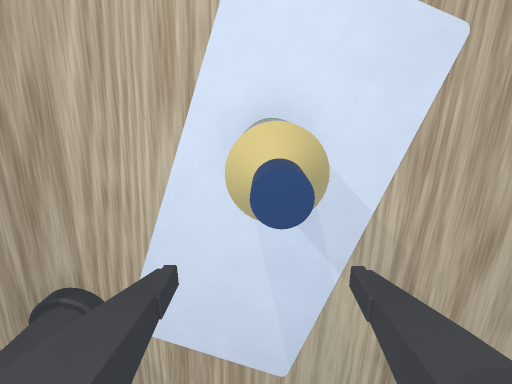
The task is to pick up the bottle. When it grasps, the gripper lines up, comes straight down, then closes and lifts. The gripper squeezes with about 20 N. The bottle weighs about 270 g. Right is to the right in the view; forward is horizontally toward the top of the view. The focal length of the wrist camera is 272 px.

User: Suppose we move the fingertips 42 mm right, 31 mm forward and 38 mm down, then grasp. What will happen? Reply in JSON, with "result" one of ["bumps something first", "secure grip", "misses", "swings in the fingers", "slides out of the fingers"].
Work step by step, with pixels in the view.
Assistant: Open fingertips: (274, 183) and (414, 183)
Their height above the table: 128 mm
Way in: a finger hits the bottle at (264, 208).
Answer: {"result": "bumps something first"}

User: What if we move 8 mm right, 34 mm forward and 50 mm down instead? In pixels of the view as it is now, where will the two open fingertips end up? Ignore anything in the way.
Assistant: (213, 173) and (342, 173)

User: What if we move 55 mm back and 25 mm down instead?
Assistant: (198, 334) and (326, 335)

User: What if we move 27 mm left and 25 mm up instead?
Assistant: (77, 315) and (291, 318)

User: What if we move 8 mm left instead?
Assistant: (159, 273) and (330, 275)

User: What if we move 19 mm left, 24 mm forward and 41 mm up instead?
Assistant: (50, 283) and (330, 285)

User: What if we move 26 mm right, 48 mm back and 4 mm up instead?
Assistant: (239, 371) and (399, 374)

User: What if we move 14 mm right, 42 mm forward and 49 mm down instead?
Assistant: (223, 159) and (355, 158)
